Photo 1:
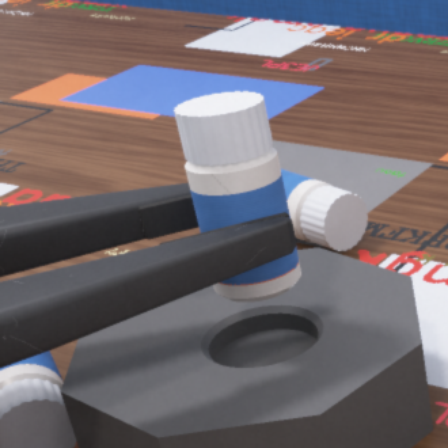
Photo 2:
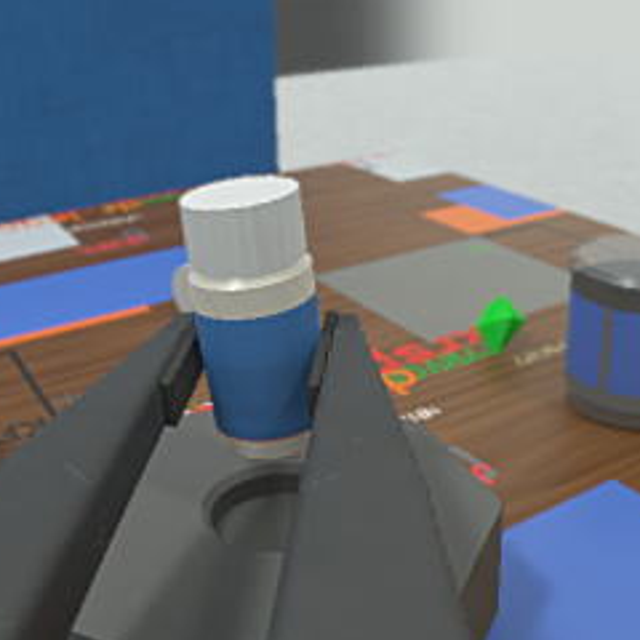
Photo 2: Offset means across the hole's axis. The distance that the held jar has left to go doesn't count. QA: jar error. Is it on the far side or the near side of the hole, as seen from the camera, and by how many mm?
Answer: Far side, 2 mm
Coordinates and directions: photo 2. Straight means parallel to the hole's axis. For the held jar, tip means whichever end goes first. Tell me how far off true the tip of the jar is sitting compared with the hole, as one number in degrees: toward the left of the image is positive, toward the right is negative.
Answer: -5°
